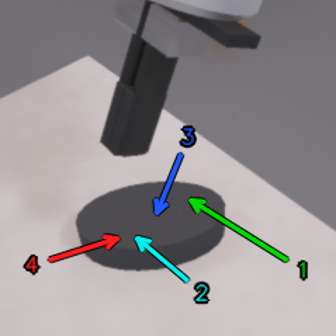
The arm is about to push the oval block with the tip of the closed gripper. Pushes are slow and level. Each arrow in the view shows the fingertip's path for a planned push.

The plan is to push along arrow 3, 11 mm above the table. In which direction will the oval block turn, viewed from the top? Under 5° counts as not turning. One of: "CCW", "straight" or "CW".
straight
